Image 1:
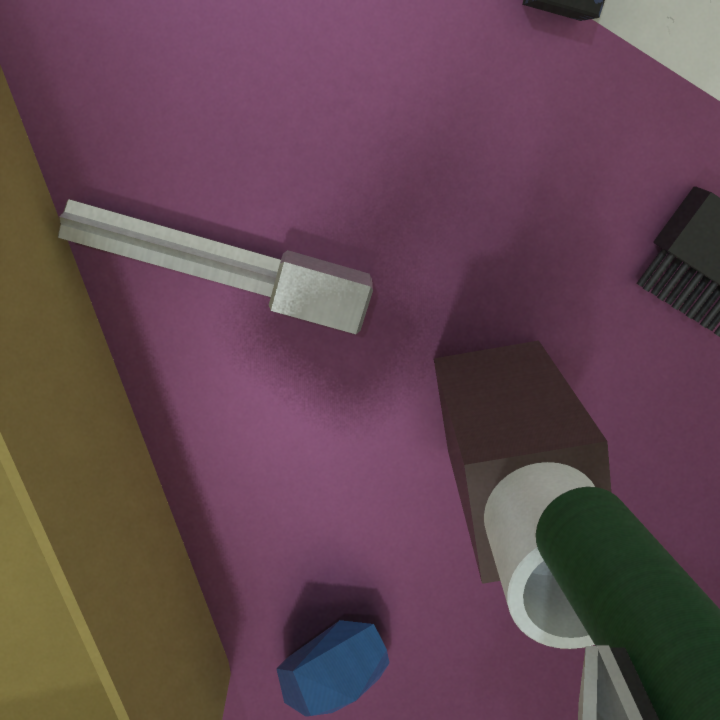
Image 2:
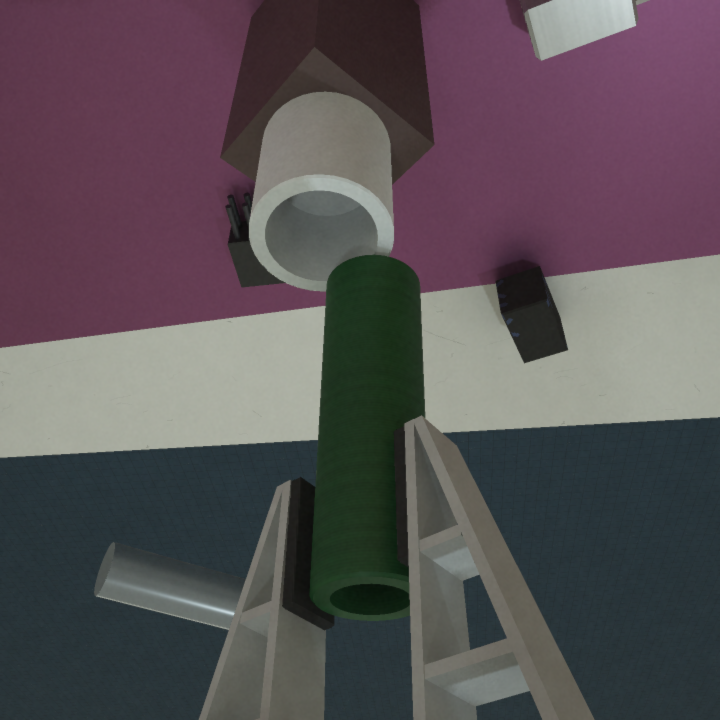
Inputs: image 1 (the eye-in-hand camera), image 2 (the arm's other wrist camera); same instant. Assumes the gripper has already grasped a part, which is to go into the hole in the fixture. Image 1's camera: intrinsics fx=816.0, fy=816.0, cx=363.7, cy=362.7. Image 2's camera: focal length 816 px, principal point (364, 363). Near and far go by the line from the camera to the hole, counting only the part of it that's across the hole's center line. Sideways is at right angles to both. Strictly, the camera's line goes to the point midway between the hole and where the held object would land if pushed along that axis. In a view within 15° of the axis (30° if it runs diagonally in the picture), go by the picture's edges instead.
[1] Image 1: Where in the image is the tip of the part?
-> (583, 531)

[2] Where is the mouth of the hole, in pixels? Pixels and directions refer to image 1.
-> (576, 593)

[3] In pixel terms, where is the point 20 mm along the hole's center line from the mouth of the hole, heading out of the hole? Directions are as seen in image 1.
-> (608, 667)

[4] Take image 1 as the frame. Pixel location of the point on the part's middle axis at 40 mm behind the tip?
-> (687, 671)

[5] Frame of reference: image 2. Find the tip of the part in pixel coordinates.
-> (373, 288)

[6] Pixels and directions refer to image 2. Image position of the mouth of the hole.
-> (321, 238)

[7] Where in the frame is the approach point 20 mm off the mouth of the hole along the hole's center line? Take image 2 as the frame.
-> (317, 314)

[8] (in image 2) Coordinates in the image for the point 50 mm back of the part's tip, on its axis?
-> (371, 532)

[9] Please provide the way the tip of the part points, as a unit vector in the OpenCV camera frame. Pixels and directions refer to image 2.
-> [0.01, -0.79, 0.61]

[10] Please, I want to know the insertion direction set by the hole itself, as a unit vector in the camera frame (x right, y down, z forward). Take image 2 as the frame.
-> [0.00, -0.72, 0.69]

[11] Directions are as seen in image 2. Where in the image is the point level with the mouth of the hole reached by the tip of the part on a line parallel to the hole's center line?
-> (373, 284)

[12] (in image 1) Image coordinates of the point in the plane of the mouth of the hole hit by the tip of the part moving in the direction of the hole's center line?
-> (581, 528)

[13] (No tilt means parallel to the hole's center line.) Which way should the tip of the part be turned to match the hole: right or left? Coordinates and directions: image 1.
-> Right

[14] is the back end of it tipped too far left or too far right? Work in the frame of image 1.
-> right

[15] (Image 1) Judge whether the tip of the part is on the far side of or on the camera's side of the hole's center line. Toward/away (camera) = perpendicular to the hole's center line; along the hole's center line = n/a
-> camera's side

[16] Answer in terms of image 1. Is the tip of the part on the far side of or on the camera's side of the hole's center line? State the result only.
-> camera's side

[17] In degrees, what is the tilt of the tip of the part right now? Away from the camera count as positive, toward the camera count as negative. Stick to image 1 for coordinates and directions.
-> +2°

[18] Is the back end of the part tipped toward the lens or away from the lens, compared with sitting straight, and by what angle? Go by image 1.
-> Toward the lens, 2°

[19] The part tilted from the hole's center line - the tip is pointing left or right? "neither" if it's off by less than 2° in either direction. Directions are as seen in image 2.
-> neither
